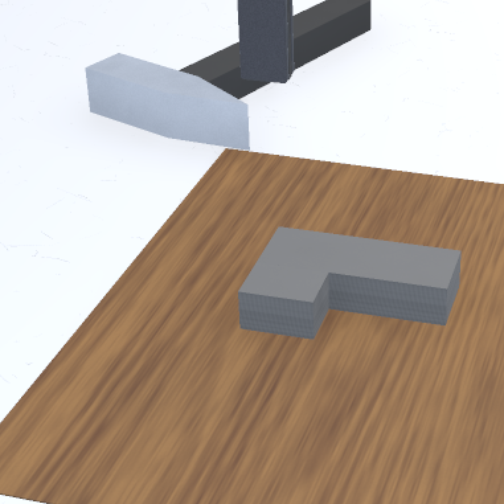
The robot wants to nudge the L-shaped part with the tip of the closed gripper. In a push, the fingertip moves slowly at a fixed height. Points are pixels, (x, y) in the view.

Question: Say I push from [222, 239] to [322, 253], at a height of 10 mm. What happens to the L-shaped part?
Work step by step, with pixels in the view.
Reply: In the view, it goes mostly right.
The center of mass is at [343, 280].
The push's line passes above the center of mass.
Pushing right, above the center of mass, turns it clockwise.
Answer: It slides, and turns clockwise by about 15° (seen from above).
